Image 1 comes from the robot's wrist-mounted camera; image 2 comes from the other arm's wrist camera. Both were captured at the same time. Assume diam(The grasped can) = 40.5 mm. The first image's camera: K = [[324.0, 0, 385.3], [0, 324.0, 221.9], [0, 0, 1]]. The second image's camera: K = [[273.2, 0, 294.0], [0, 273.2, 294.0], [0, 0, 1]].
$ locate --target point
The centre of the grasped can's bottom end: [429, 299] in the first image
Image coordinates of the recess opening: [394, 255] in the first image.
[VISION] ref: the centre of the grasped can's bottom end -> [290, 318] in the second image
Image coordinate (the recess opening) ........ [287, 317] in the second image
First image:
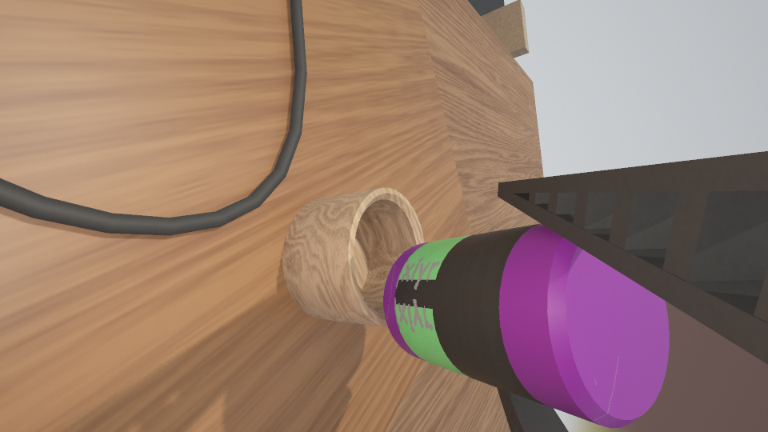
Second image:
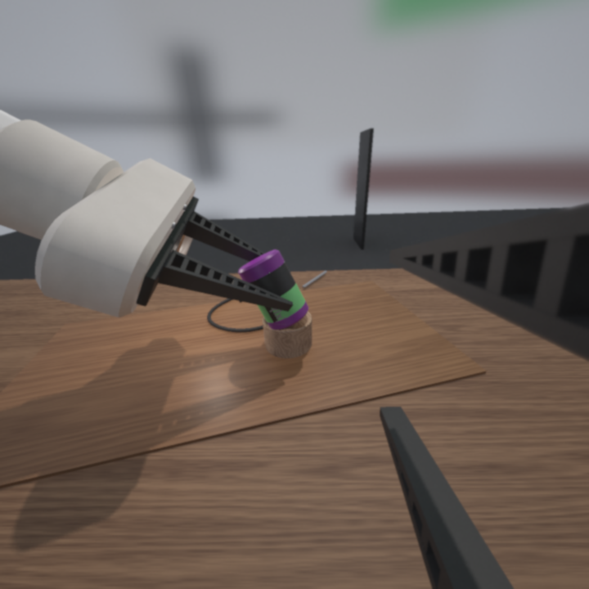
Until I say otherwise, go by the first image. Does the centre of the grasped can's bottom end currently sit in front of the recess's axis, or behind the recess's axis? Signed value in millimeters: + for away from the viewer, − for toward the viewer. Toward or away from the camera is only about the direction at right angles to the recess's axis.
9
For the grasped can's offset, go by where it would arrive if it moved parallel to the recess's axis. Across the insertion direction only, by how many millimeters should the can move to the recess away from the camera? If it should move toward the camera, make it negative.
-9 mm
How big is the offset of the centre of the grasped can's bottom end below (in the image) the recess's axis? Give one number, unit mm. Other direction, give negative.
15
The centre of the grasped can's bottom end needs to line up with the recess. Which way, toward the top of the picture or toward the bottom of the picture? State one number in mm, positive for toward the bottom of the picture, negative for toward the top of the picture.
-15
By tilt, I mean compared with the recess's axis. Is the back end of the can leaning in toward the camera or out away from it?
toward
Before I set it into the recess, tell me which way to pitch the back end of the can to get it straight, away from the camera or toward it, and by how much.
Away from the camera by 27°
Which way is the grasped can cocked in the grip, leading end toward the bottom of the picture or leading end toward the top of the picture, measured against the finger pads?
down
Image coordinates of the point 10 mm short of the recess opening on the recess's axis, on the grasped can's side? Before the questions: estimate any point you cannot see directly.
[418, 254]
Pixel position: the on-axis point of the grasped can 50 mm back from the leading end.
[562, 310]
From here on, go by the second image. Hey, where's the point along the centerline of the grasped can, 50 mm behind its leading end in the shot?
[264, 272]
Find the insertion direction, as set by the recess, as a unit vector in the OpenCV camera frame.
[0.03, 0.89, 0.45]
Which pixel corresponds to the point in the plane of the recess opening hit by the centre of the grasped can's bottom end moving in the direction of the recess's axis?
[290, 327]
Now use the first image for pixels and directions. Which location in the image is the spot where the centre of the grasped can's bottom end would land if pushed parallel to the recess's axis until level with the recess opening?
[406, 297]
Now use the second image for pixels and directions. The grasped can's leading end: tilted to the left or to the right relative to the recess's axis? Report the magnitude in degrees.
right, 25°
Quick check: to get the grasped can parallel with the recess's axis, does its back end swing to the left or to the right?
right
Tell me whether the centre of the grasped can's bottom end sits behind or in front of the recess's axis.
in front
